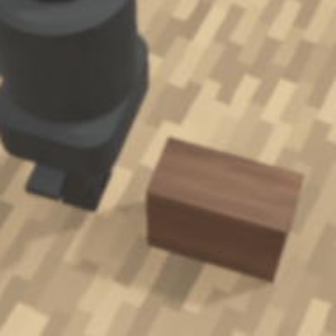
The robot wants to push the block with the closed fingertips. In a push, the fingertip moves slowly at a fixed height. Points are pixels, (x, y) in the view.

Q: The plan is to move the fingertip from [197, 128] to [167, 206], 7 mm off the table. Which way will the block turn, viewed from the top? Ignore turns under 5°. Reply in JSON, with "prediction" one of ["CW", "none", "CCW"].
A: {"prediction": "CCW"}
